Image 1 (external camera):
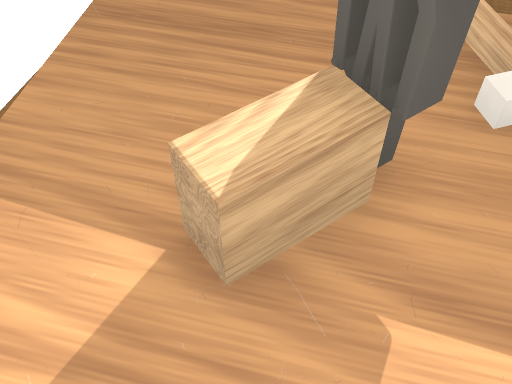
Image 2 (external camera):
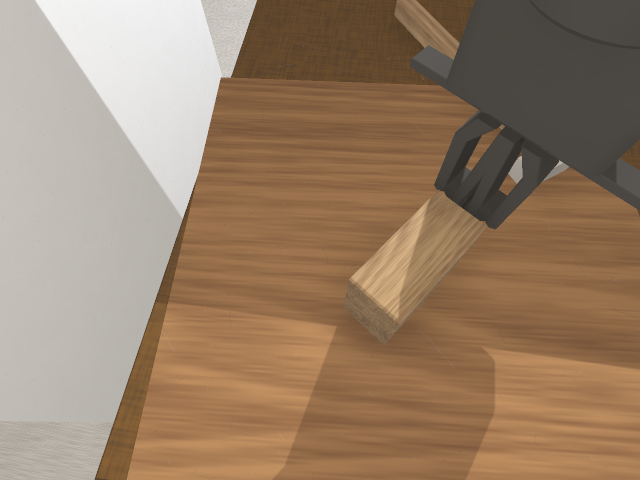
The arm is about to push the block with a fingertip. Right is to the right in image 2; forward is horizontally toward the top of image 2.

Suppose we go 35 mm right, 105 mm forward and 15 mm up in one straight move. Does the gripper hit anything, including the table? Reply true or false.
false
